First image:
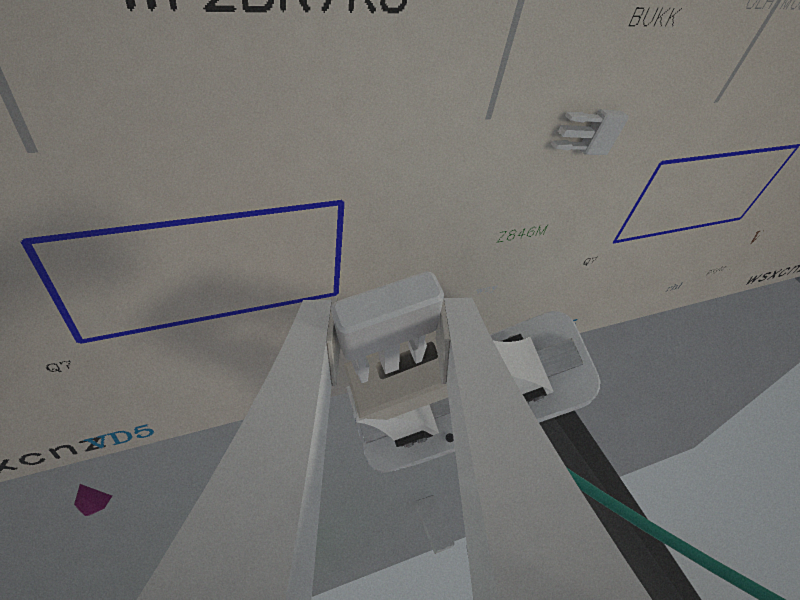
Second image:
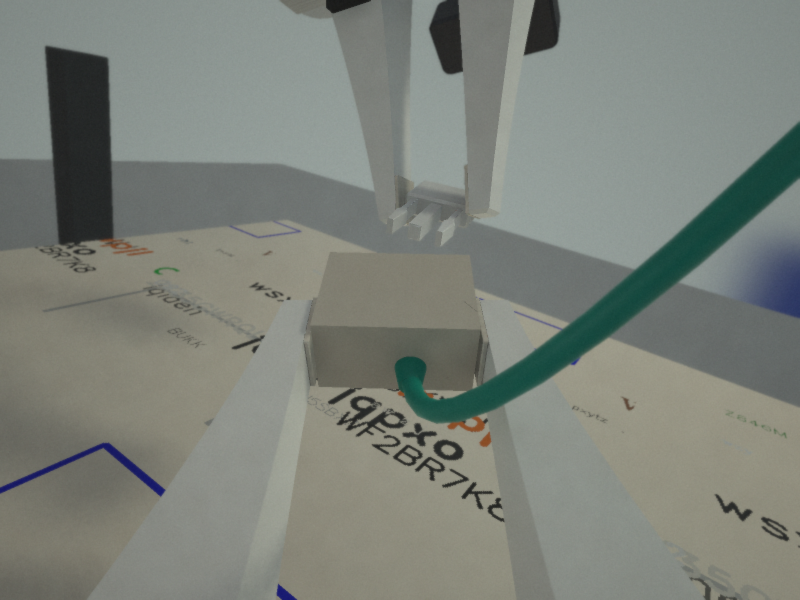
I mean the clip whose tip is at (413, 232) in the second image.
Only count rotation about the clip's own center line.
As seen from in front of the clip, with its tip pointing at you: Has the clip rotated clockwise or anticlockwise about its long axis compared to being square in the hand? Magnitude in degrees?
clockwise, 20°
